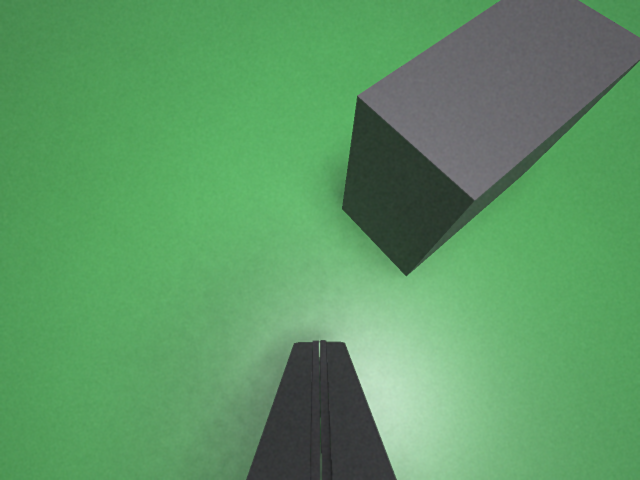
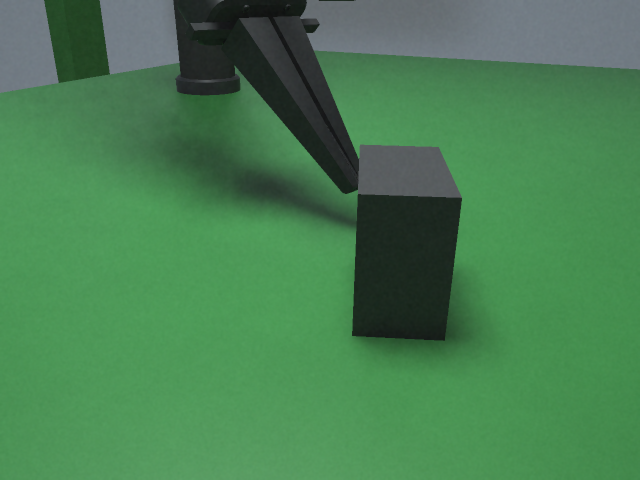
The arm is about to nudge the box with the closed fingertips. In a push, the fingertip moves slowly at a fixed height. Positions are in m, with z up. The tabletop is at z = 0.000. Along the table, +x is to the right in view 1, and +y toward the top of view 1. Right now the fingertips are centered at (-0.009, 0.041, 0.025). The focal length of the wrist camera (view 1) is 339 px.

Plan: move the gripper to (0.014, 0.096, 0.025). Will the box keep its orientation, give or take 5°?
No.

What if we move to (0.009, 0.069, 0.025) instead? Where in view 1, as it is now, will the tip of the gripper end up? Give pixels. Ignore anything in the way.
(377, 263)

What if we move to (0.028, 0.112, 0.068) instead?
(466, 48)
